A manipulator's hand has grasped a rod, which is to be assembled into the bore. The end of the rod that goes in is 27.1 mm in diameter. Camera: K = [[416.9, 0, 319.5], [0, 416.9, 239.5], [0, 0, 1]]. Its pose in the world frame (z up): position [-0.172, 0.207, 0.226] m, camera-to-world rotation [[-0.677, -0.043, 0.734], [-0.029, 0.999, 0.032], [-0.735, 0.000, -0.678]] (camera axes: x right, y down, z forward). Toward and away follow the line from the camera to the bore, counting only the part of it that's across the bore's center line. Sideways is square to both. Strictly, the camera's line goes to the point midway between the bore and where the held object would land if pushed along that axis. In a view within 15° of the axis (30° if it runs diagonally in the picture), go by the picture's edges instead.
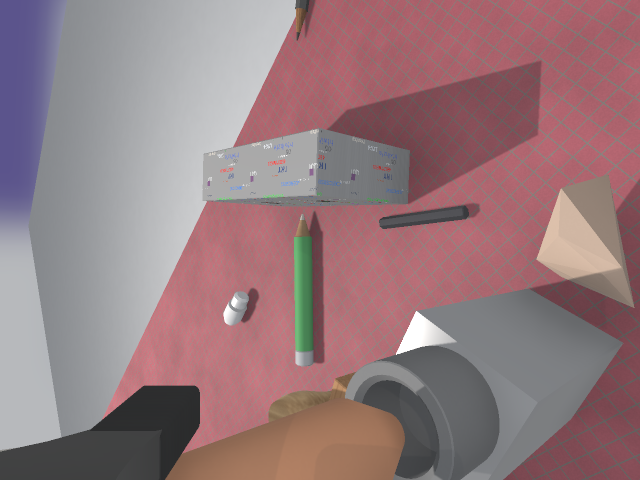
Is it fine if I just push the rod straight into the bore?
Yes. It's lined up and straight, so slide it straight in.
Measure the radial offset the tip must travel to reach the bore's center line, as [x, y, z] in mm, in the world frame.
[0.1, 0.0, 0.0]
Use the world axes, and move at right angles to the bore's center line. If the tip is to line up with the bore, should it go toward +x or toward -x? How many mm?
+x, 0.1 mm
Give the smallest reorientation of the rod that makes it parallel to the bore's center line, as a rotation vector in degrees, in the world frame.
[0, 0, 0]
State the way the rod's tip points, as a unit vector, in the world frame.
[0.01, 0.01, -1.00]
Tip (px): (388, 432)
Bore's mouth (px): (391, 430)
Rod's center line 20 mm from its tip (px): (340, 456)
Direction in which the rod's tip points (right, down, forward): [0.73, 0.01, 0.68]
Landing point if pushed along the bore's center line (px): (391, 430)
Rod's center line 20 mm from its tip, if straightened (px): (340, 456)
